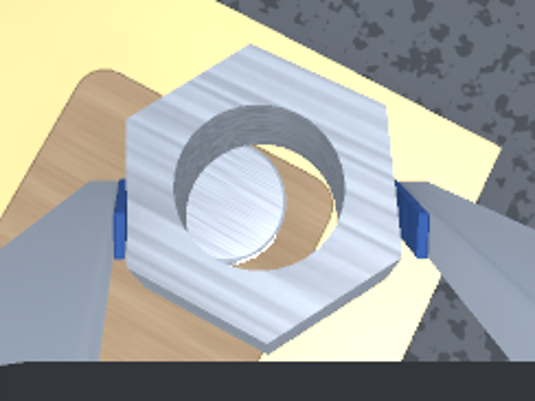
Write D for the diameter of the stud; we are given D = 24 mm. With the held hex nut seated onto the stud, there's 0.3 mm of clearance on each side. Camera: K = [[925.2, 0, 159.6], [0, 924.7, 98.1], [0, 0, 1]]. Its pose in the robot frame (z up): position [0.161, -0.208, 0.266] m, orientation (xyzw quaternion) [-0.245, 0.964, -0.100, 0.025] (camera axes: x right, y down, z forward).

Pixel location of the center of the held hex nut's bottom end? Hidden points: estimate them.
(260, 215)

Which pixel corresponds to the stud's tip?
(224, 199)

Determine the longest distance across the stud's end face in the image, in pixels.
117

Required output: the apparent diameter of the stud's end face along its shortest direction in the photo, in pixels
115

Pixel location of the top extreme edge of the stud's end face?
(224, 142)

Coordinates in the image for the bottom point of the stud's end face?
(225, 258)

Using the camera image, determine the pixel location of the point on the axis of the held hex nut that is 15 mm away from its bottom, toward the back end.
(258, 194)

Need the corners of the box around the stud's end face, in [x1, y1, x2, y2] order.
[166, 142, 282, 258]

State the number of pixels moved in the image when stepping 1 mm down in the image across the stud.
5.4

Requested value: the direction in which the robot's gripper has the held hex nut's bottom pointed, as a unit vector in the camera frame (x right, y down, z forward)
[0.12, 0.34, 0.93]

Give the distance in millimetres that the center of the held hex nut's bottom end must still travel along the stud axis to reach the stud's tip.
Unclear when looking along the axis: probably 6 to 25 mm. A look from the side would settle it.

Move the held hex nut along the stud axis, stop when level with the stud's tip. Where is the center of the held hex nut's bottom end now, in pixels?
(249, 224)

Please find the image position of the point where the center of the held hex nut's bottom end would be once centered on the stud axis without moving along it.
(233, 188)

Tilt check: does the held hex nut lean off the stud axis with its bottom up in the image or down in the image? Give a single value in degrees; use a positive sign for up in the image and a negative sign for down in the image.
-7.8

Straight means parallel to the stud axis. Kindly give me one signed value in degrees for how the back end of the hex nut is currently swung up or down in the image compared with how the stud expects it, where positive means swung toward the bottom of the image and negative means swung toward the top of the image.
-7.8°

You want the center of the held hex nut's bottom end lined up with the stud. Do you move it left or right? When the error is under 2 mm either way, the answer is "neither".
Left

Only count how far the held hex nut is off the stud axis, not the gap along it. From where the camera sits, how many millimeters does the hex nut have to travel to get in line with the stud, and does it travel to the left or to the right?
4 mm, to the left

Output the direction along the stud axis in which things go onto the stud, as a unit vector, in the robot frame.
[0.00, 0.00, -1.00]

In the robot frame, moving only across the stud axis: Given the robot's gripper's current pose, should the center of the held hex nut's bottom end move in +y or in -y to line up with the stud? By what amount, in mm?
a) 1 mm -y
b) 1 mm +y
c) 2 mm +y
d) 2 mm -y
d

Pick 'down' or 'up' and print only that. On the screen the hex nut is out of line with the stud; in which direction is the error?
down

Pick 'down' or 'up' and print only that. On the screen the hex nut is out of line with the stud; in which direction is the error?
down

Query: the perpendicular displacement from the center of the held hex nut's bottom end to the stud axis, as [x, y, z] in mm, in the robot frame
[6.1, -1.9, 0.0]

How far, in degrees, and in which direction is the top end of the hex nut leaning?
6.7° to the left
